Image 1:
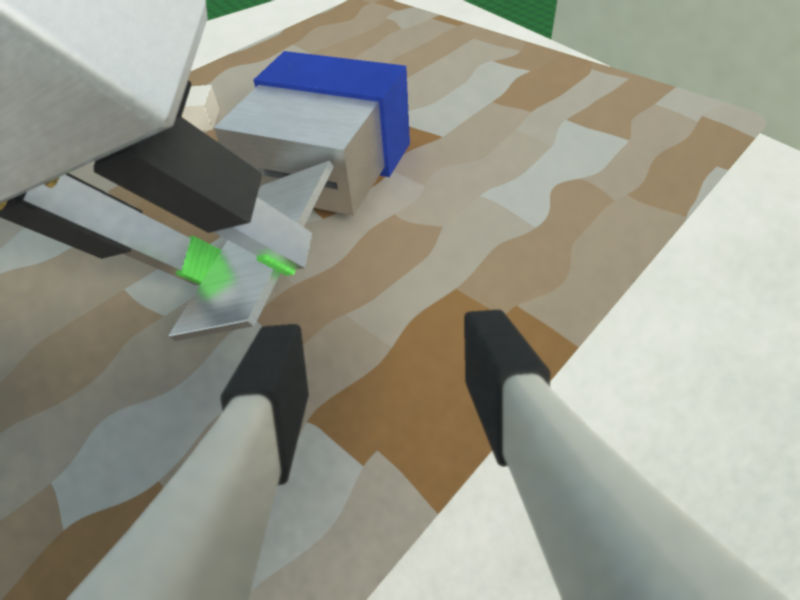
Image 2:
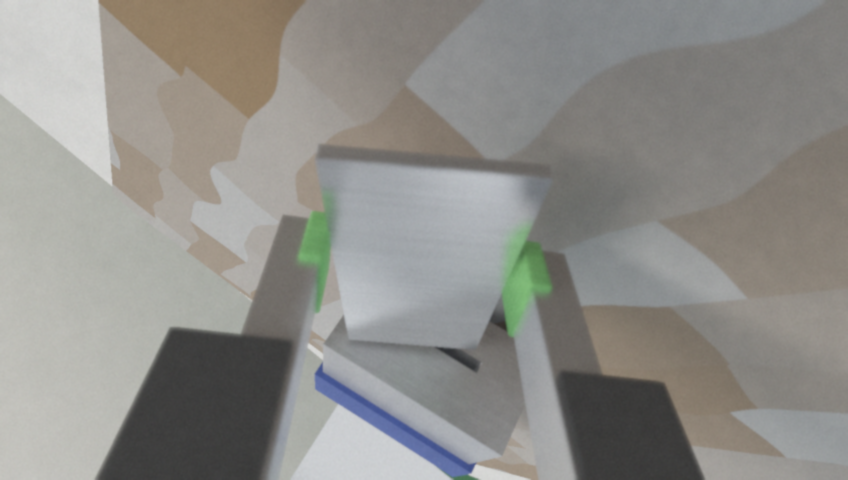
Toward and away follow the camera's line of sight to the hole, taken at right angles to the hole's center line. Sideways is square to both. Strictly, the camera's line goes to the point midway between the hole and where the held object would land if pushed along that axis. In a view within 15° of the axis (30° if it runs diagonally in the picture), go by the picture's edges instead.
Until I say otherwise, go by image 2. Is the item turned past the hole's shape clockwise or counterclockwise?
counterclockwise

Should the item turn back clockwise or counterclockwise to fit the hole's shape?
clockwise

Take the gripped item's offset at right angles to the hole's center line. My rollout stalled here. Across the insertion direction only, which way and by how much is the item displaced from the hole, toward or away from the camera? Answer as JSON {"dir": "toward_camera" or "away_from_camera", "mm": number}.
{"dir": "toward_camera", "mm": 5.4}

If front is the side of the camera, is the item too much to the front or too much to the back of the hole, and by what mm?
Too much to the front, 5.4 mm.

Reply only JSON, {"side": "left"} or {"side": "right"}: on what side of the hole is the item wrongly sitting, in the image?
{"side": "left"}

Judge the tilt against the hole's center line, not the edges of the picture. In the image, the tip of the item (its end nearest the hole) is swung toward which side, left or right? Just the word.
right

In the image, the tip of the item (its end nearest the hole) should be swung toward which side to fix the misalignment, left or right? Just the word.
left
